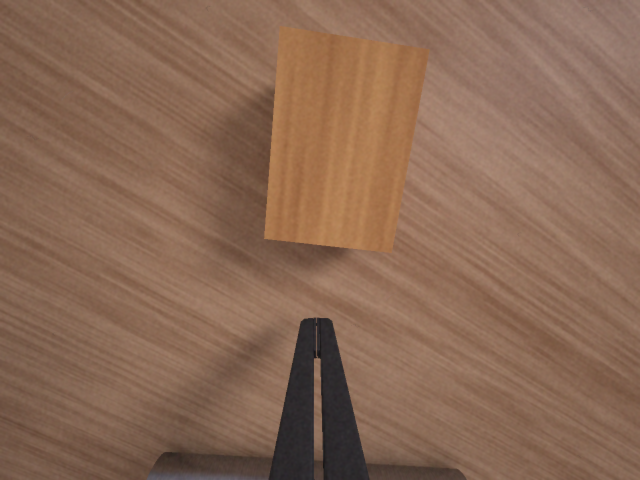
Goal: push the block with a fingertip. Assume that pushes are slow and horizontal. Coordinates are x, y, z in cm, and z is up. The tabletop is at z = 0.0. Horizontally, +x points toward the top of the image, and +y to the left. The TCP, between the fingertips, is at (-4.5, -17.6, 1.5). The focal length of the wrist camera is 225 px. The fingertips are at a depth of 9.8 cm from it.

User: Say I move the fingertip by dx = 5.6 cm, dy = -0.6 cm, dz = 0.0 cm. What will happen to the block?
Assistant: It slides along with almost no turn.
